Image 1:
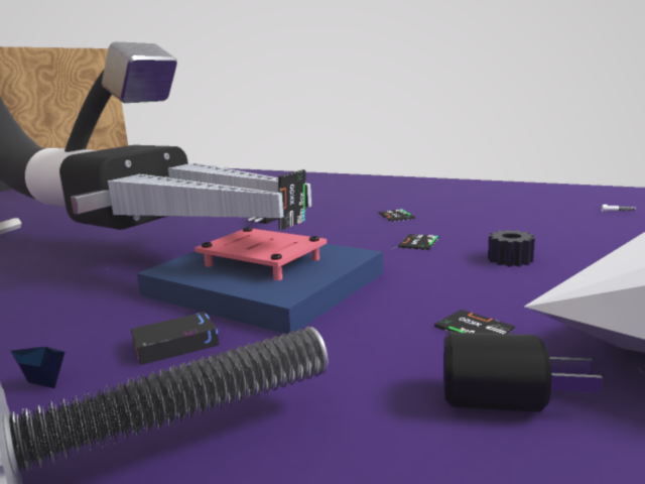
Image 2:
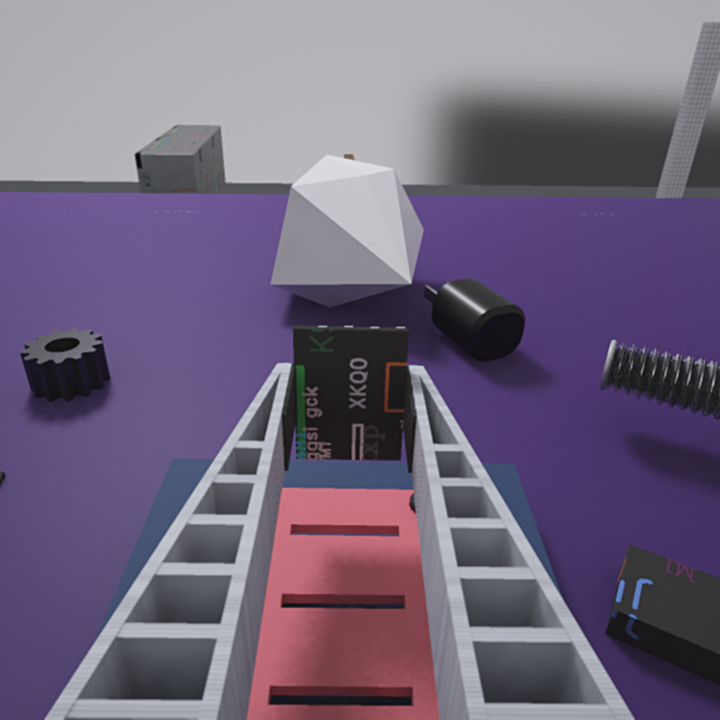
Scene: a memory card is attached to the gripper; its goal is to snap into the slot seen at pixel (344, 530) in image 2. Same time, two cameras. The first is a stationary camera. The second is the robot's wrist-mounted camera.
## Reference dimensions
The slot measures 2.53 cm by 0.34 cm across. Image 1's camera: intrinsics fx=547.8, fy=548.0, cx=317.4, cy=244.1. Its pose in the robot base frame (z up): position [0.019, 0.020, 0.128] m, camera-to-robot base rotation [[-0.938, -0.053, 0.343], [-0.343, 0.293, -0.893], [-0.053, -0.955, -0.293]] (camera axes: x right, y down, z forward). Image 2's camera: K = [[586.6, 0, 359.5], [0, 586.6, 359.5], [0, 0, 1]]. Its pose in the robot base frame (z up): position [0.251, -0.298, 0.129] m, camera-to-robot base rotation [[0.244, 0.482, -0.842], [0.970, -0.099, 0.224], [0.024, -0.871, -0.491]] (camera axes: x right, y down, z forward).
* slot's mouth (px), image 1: (284, 247)
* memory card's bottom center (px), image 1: (292, 225)
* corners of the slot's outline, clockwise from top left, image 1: (269, 252), (294, 241), (298, 242), (273, 253)
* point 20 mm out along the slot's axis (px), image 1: (282, 216)
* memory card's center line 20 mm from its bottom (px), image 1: (292, 192)
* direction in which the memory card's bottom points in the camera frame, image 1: [-0.02, 0.94, 0.34]
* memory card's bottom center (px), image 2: (348, 457)
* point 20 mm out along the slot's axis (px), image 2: (346, 462)
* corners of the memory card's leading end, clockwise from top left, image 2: (296, 454), (400, 456), (400, 461), (296, 459)
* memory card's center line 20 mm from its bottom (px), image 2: (350, 379)
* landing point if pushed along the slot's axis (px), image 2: (347, 507)
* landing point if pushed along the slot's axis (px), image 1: (293, 249)

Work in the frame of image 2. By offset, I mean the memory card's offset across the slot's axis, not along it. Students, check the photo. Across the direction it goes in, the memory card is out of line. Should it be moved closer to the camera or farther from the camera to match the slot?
Closer

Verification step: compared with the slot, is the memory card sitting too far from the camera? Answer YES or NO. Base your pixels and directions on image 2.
YES

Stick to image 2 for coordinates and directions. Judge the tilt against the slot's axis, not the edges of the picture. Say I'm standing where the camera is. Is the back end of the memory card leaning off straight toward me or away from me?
Away

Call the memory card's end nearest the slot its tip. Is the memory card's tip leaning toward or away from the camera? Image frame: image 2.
It's leaning toward the camera.

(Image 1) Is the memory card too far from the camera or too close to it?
Too close to the camera, by 5.1 mm.
